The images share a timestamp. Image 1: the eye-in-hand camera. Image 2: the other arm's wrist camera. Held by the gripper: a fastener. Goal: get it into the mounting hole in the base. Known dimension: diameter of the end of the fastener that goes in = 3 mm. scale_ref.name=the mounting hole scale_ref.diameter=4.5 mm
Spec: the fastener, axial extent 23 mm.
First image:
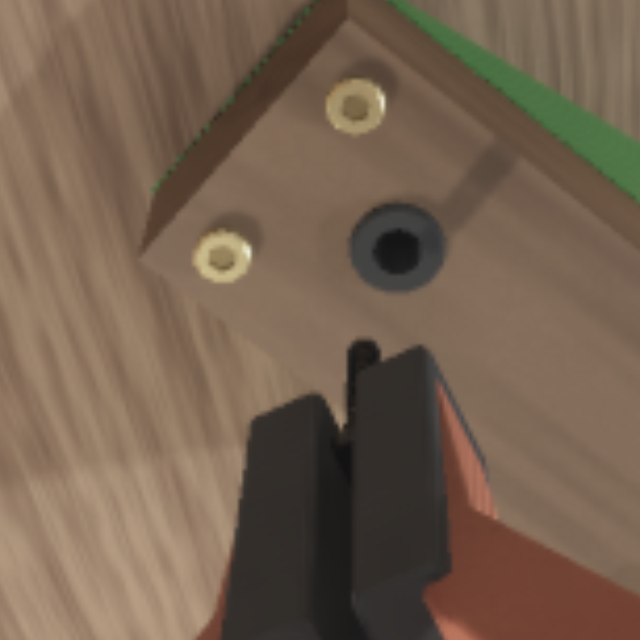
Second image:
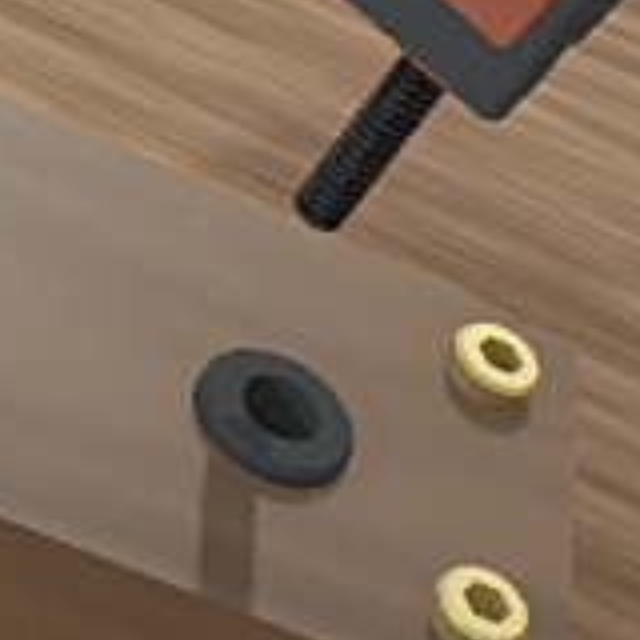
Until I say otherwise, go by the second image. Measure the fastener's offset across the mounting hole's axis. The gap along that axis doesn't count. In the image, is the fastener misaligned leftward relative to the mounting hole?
Yes
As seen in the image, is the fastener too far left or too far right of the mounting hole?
Too far left
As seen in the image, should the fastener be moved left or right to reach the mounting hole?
Right
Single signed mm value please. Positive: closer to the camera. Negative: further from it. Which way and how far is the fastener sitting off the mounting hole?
-6.3
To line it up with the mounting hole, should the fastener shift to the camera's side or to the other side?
the camera's side
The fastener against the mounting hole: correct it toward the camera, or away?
toward the camera
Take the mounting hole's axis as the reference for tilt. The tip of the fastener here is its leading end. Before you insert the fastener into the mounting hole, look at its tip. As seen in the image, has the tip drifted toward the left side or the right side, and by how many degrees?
The left side, 4 degrees
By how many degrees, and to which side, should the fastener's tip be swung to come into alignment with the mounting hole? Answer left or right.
4 degrees, right
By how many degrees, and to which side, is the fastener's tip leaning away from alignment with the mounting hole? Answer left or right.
4 degrees, left
